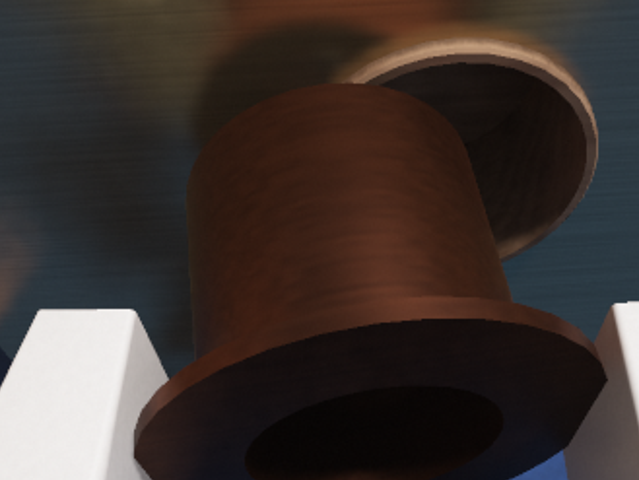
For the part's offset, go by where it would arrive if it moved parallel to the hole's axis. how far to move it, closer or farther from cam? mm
farther, 2 mm

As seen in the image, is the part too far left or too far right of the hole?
Too far left

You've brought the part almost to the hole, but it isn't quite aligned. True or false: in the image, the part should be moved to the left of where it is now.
False

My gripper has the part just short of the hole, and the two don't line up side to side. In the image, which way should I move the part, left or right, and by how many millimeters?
Right, 15 mm

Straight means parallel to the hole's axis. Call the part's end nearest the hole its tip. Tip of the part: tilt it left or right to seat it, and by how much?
Right by 5°

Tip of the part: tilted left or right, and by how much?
Left by 5°

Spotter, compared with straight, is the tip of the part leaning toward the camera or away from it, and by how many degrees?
Toward the camera, 2°
